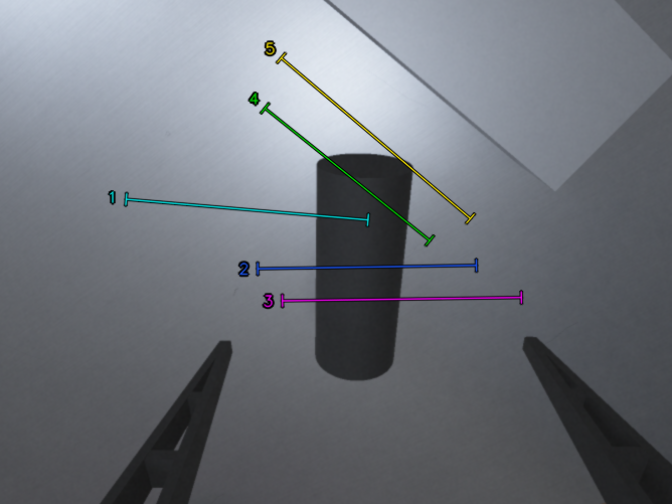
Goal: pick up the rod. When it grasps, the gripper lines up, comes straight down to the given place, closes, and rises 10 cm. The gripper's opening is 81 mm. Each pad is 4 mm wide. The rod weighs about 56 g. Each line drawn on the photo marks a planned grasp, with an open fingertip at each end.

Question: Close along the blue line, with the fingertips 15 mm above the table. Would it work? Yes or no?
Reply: Yes
